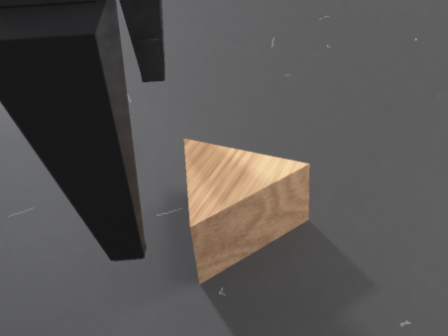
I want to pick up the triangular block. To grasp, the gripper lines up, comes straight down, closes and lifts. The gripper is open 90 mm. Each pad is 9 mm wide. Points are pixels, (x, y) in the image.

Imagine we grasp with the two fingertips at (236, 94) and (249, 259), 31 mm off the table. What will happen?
A finger catches its edge, and pushes it aside.
